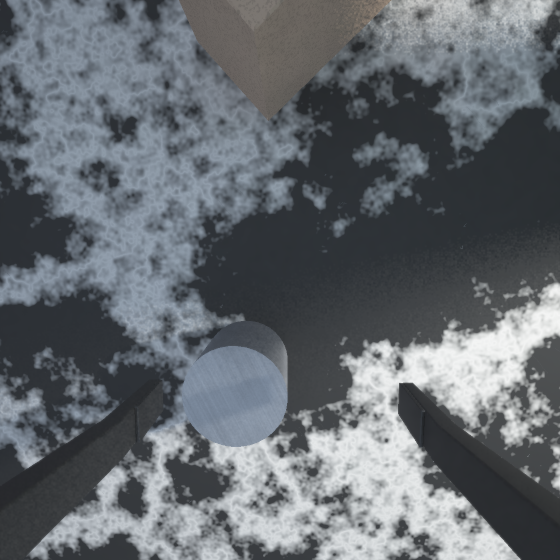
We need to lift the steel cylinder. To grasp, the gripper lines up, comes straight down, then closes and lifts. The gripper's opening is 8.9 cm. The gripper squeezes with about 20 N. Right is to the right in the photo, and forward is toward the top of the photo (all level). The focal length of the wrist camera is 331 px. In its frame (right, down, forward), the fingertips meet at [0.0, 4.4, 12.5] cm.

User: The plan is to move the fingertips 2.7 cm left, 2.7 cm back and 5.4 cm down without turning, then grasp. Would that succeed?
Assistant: Yes

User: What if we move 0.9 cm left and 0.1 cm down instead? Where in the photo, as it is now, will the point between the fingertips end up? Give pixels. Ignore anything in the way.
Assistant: [256, 394]

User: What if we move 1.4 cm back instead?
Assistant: [279, 430]
